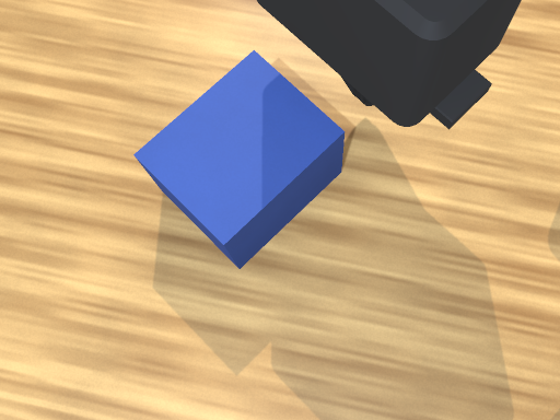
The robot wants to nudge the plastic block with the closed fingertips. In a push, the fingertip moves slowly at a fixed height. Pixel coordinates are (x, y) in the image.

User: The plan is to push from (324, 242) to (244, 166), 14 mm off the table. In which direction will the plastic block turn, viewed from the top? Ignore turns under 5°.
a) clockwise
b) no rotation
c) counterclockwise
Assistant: b
